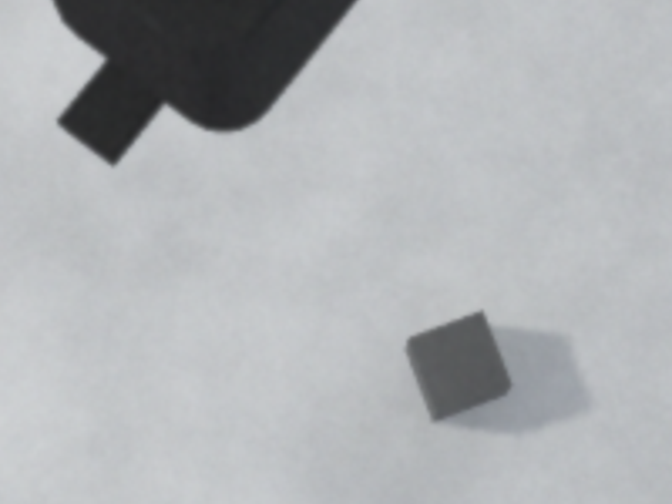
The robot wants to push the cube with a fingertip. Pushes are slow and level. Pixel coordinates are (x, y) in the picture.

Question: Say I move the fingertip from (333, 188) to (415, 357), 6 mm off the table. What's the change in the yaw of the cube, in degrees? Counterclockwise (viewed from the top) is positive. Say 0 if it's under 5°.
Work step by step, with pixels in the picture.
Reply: In the picture, it goes mostly down.
The center of mass is at (457, 367).
The push's line passes left of the center of mass.
Pushing down, left of the center of mass, turns it counterclockwise.
Answer: 25
